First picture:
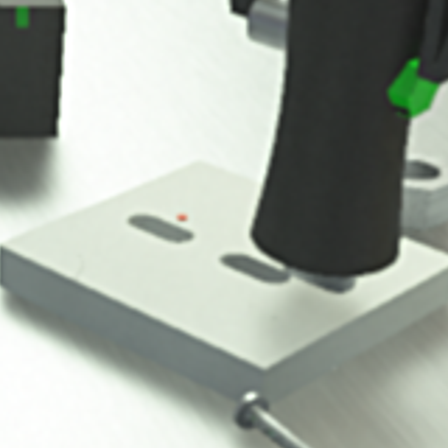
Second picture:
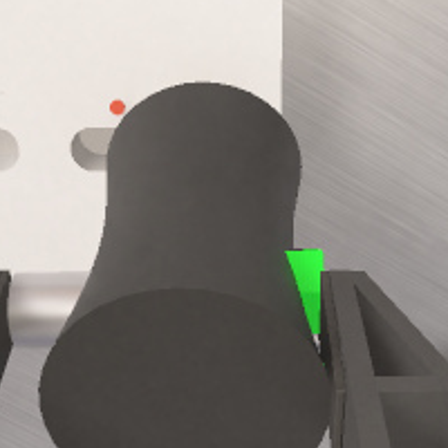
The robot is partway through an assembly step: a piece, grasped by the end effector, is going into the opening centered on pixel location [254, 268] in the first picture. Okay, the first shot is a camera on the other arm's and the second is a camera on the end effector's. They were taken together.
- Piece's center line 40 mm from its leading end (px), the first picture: (356, 41)
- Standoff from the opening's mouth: 0.24 cm
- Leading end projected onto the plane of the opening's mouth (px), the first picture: (316, 290)
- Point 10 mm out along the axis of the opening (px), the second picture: (108, 177)
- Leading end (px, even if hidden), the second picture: (205, 148)
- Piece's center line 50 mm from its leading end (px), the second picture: (186, 376)
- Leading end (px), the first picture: (318, 277)
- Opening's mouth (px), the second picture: (119, 149)
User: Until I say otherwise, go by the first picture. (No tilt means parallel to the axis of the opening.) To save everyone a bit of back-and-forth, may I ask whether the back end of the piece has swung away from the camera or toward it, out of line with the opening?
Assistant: Toward
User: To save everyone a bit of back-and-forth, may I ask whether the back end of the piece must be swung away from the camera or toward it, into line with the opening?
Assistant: Away
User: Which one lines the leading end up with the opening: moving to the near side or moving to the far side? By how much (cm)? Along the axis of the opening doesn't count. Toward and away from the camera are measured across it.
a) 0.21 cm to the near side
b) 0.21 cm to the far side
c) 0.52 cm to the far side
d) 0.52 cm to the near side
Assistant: c
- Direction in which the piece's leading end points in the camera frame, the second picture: [0.00, -0.46, 0.89]
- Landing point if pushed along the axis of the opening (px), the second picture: (206, 141)
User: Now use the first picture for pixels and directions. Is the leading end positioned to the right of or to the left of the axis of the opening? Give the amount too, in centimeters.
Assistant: Right, 1.04 cm
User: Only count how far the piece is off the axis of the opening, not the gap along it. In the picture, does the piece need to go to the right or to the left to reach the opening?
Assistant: It needs to go to the left.
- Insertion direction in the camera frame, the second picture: [0.03, -0.41, 0.91]
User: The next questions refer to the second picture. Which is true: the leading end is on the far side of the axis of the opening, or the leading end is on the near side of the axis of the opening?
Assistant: Near side
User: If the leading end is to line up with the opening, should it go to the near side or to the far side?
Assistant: Far side
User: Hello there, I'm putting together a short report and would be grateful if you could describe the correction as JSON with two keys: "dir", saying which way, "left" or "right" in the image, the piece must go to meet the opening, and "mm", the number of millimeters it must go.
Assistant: {"dir": "left", "mm": 10.8}
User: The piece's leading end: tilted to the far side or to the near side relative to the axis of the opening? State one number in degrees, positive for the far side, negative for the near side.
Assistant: -2
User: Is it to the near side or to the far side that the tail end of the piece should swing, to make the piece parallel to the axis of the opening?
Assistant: Near side
